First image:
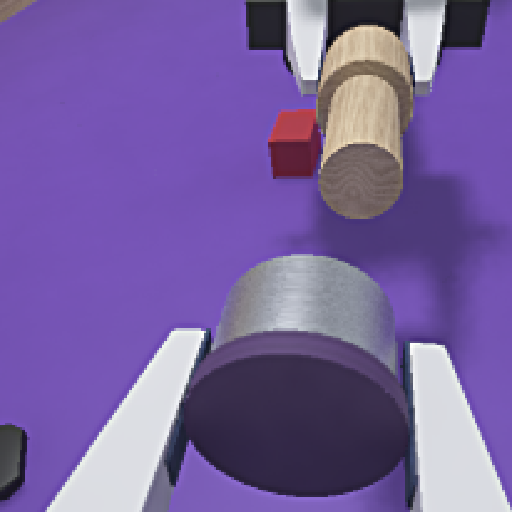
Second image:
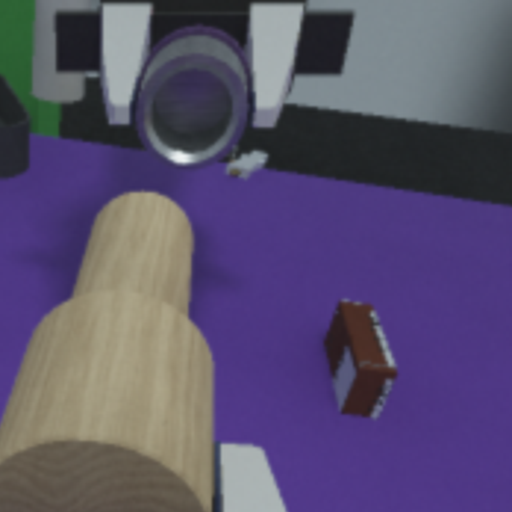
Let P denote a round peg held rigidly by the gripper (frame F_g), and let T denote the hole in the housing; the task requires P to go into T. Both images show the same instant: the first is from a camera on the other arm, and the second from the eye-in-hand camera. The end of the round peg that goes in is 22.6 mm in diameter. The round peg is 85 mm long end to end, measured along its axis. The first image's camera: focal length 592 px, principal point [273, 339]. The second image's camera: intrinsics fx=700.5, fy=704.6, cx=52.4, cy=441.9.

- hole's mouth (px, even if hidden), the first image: [307, 325]
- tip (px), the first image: [360, 182]
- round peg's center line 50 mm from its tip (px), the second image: [117, 374]
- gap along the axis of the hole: 66.4 mm
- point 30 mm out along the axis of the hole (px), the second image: [187, 153]
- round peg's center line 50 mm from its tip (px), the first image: [363, 109]
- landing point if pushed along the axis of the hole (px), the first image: [352, 354]
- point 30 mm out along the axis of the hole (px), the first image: [319, 235]
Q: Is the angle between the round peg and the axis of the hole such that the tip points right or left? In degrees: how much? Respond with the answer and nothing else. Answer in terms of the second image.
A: 0°
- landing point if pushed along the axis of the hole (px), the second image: [159, 137]
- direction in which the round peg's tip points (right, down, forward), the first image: [-0.13, 0.68, -0.72]
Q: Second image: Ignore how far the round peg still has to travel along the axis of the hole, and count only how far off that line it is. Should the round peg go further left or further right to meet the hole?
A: right
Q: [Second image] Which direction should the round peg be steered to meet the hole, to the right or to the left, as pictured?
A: It should be steered to the right.
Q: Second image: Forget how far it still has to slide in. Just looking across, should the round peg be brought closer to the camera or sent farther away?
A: closer
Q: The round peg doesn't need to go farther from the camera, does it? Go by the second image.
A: No, it doesn't.
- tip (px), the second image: [141, 241]
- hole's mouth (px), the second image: [191, 115]
